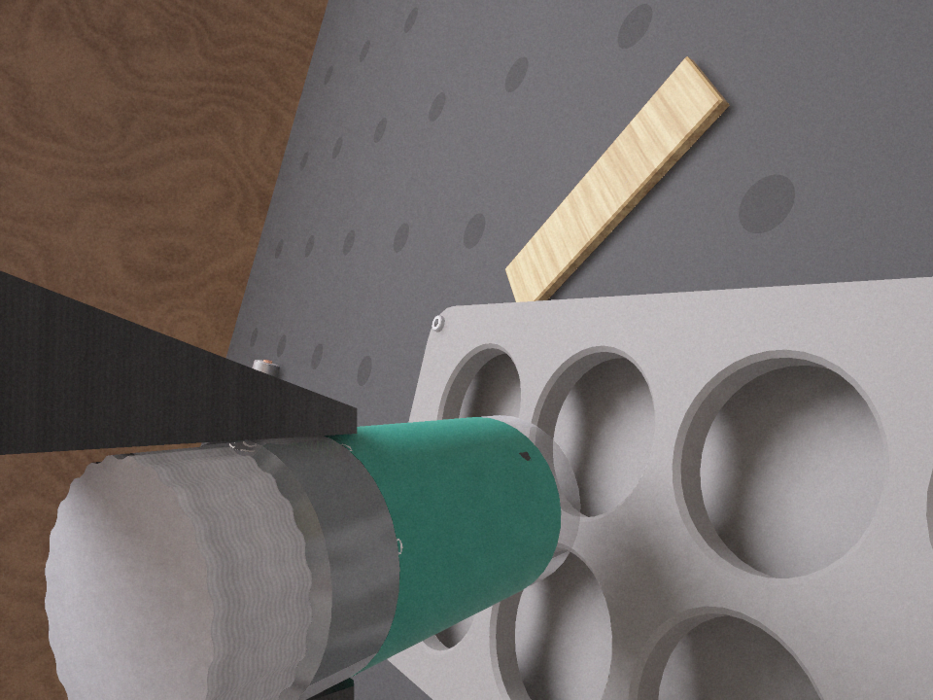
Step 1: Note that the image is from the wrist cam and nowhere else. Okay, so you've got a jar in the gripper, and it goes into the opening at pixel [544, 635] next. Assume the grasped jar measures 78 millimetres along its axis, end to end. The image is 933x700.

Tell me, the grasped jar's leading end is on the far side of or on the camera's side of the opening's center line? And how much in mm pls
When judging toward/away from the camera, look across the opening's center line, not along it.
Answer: camera's side, 7.1 mm
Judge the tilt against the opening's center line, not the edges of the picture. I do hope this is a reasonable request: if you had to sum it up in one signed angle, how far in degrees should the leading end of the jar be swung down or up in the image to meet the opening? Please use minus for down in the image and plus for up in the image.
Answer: -15.2°
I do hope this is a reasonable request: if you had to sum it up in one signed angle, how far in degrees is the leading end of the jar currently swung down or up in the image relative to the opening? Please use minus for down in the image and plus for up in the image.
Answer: +15.2°
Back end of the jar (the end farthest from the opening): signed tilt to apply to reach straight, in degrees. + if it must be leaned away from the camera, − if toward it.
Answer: 21.3°
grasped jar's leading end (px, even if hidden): (508, 498)
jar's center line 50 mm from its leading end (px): (320, 550)
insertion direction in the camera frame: [0.81, 0.25, 0.53]
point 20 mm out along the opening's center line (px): (465, 632)
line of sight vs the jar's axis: 31.8°
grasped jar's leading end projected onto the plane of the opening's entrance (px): (575, 510)
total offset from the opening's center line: 26.3 mm
